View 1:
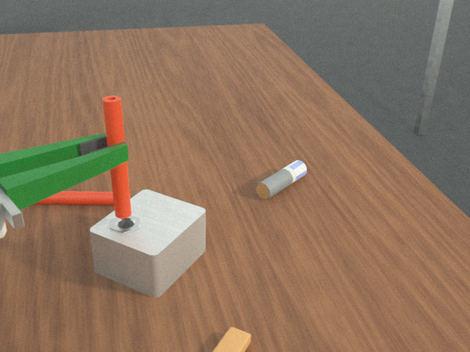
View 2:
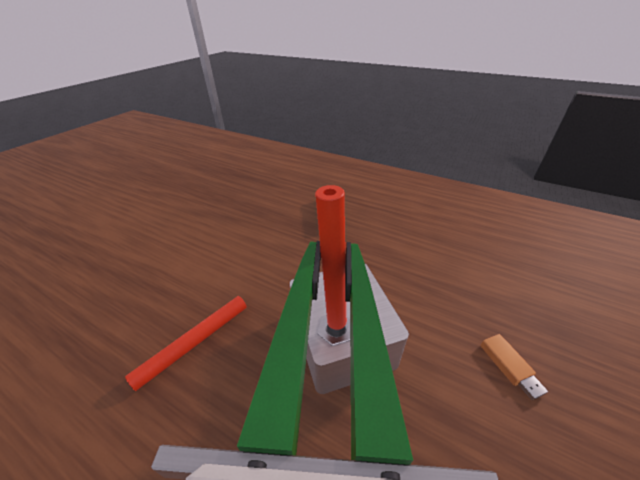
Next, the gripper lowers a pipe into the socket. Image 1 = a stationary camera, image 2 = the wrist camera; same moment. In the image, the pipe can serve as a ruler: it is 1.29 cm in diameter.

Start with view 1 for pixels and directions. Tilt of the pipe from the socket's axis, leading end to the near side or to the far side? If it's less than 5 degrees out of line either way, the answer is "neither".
neither
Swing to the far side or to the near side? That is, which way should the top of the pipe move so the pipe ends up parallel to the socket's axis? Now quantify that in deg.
3 degrees to the near side
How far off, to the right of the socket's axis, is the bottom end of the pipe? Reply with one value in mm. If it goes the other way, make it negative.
-1.0
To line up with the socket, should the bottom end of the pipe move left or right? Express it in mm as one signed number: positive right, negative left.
1.0
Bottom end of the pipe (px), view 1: x=123, y=214
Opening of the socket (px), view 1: x=125, y=223
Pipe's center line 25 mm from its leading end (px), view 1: x=120, y=186
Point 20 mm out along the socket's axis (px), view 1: x=123, y=202
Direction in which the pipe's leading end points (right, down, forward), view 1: [0.00, 0.89, 0.46]
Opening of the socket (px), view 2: x=336, y=327
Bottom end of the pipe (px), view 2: x=336, y=320
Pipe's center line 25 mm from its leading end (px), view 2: x=335, y=295
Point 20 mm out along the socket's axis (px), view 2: x=336, y=309
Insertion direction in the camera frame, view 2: [0.02, 0.76, 0.65]
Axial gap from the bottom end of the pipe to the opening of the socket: 9.4 mm
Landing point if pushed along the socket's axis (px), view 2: x=336, y=329
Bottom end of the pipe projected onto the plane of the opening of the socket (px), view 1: x=124, y=223
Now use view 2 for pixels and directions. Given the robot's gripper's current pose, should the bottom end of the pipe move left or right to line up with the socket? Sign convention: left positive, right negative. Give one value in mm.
0.4
